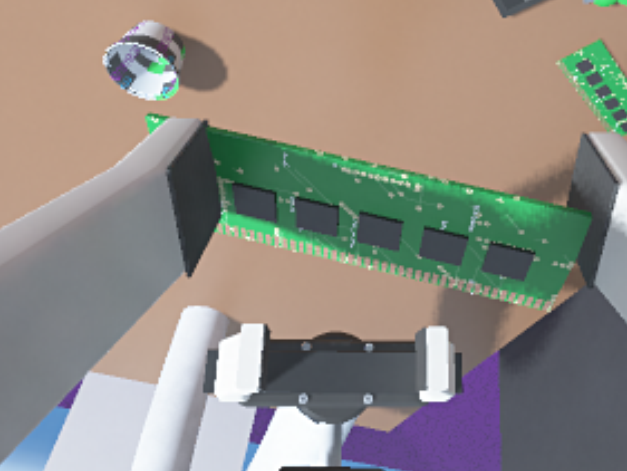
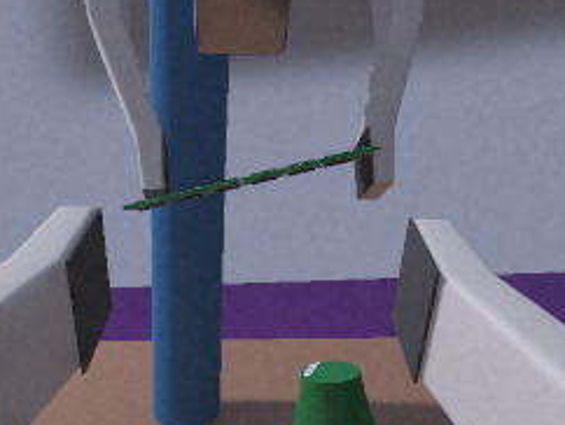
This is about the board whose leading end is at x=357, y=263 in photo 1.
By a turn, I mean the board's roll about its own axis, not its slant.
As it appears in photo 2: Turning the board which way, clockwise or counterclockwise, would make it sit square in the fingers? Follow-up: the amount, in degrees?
11° clockwise
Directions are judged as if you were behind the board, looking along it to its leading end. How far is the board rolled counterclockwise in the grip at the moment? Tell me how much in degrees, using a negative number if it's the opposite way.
-11
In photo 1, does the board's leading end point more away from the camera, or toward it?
away
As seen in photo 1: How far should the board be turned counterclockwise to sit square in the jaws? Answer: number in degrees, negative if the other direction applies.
+11
